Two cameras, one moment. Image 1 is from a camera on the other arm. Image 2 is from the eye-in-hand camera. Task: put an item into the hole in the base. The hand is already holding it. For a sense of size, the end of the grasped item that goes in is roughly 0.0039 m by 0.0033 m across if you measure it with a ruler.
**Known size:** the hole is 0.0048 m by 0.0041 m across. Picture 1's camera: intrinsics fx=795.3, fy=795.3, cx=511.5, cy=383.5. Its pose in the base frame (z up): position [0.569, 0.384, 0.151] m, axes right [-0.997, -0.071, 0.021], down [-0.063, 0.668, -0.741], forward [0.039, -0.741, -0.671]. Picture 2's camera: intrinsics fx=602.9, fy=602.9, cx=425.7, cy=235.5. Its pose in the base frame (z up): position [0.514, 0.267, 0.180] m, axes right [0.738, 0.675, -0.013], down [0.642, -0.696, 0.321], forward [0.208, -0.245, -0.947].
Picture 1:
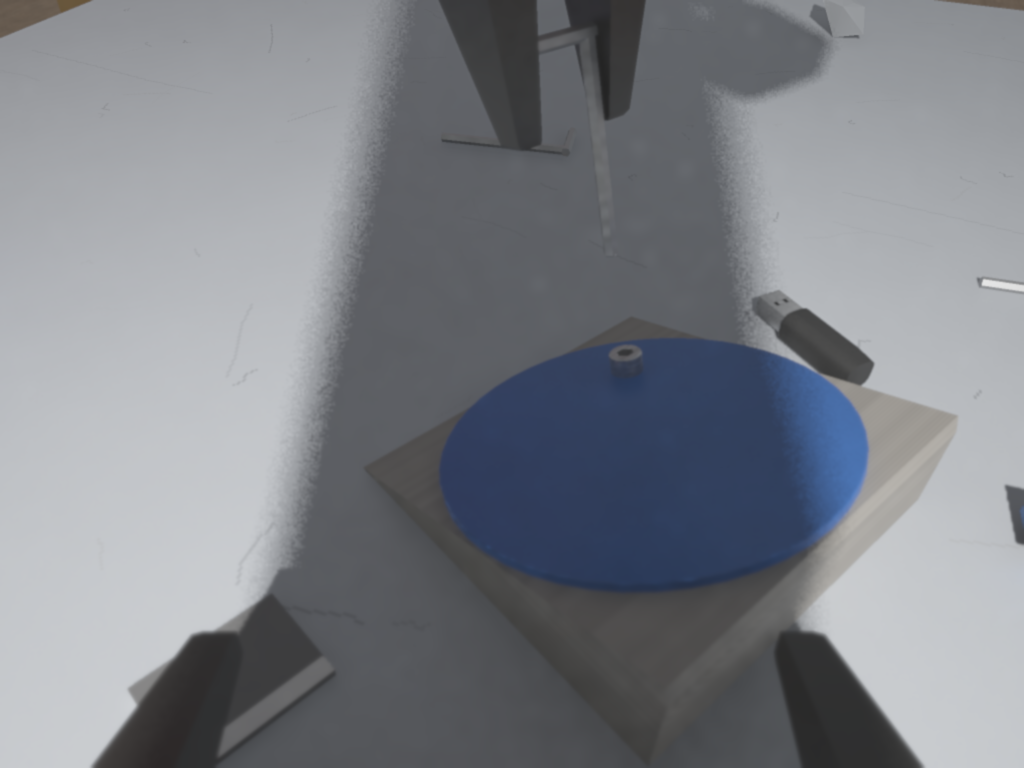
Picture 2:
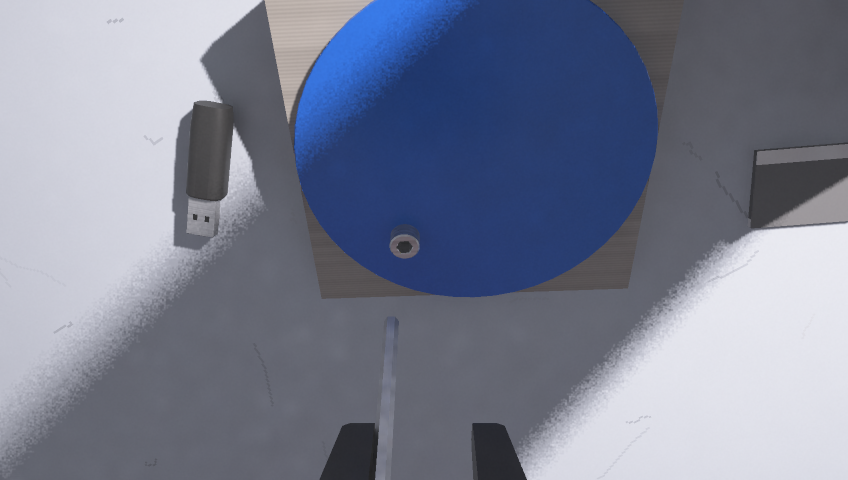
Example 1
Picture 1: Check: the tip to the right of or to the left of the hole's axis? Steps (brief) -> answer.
Tip at (611, 254), hole at (625, 351)
Gap along the axis ≈ 26.1 mm
Pushed straight in, it lands at (621, 343)
Its miss has a component of 2.9 px to the left
Scale that way ≈ 3.72 px/mm
Offset = 2.9 / 3.72 = 0.8 mm
So: Left
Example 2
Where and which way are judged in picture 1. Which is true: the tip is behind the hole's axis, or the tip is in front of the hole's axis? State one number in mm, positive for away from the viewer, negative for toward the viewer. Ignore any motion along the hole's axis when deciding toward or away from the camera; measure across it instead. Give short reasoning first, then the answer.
Picture 1: tip at (611, 254), hole at (625, 351)
Picture 2: tip at (391, 320), hole at (404, 247)
Let g be the gap along the axis, d the offset away from picture 1's camera, and s the offset to the right in picture 1
s ≈ -0.8 mm
In picture 1 it looks 25.4 mm out along the axis: 0.88 g + 0.47 d = 25.4
In picture 2 it looks -2.4 mm across the axis (right is positive): -0.61 d - 0.79 s = -2.4
Solving: g = 26.2 mm, d = 5.0 mm
So: +5.0
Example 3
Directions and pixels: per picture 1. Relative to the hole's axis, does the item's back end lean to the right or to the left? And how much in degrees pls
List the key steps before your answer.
Tip at (611, 254)
50 mm back along its center line: (588, 48)
If it were straight, that would be at (588, 48)
The difference has a component of 0.0 px to the right
At about 4.45 px/mm, that's 0.0 / 4.45 = 0.0 mm
Its back end leans asin(0.0 / 50) = 0° that way
So: 0°
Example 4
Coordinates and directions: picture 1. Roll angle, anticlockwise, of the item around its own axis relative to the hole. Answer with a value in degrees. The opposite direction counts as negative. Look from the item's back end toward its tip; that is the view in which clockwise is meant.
-3
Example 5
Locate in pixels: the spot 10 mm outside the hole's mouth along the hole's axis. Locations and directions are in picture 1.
(621, 318)
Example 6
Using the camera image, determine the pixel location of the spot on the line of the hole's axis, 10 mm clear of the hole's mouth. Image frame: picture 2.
(403, 268)
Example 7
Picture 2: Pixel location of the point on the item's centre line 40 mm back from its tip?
(382, 455)
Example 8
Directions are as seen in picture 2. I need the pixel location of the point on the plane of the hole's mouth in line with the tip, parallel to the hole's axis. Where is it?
(395, 259)
